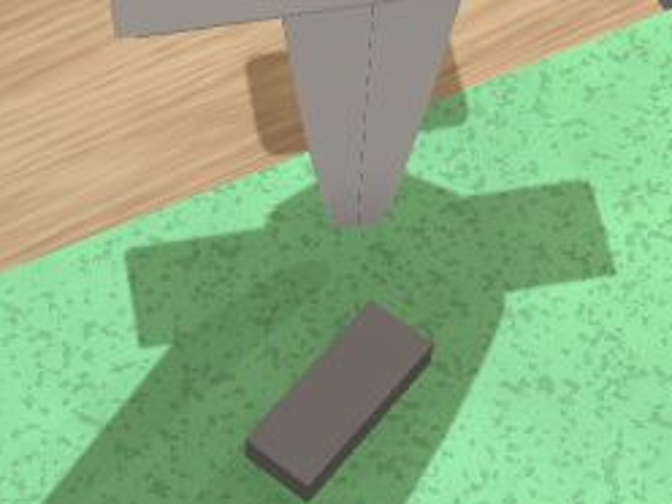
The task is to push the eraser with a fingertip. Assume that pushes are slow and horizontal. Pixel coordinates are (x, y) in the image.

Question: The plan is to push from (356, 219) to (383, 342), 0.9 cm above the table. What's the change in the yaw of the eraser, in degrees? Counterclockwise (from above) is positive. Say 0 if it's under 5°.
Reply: -12
